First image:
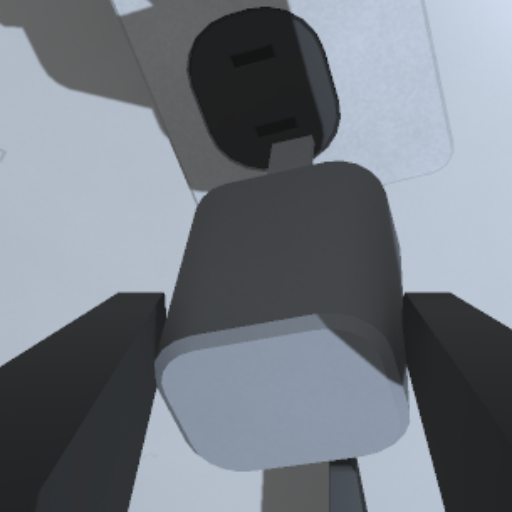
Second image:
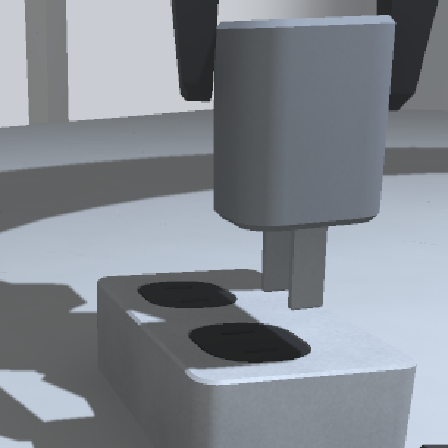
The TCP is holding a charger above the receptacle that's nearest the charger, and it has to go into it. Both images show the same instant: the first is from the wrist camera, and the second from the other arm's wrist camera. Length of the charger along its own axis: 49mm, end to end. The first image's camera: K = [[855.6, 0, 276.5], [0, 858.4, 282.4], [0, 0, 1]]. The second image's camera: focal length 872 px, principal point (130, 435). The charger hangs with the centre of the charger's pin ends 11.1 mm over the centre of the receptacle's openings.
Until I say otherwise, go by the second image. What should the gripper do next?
Tilt the charger's rear end 2 deg to the right and 2 deg away from the viewer, pivoting on its tip. Move the charger 8 mm to the left and 8 mm away from the viewer. Then slide it straight in.
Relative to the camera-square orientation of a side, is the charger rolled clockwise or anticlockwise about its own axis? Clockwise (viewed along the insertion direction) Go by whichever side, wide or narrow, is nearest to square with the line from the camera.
Anticlockwise
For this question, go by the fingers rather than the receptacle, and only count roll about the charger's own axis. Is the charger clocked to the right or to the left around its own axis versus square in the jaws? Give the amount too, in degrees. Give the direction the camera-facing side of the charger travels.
Right, 17 deg
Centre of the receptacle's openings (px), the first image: (264, 94)
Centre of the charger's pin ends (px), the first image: (304, 177)
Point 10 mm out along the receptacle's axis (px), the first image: (261, 122)
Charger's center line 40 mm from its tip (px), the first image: (287, 353)
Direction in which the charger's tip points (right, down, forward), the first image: [0.08, -0.63, 0.78]
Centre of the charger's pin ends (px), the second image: (290, 299)
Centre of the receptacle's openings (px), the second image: (248, 340)
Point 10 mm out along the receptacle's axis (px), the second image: (251, 293)
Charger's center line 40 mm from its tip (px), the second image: (300, 73)
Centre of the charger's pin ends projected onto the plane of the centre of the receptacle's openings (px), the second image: (286, 354)
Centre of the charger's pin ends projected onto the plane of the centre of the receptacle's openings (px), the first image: (305, 143)
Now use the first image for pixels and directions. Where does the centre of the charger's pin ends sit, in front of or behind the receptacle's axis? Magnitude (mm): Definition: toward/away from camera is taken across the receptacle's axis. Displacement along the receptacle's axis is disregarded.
Behind, 8 mm
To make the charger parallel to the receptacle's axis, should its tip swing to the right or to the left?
Left
